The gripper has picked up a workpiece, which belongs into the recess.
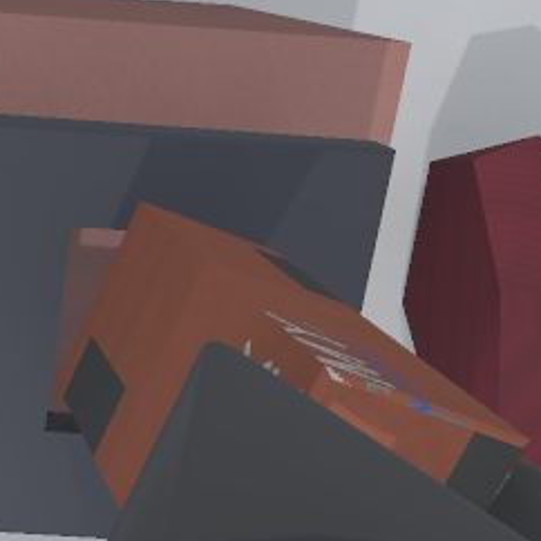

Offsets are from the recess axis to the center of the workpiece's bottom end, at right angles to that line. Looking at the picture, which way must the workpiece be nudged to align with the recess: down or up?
Down
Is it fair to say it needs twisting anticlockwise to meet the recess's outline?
Yes
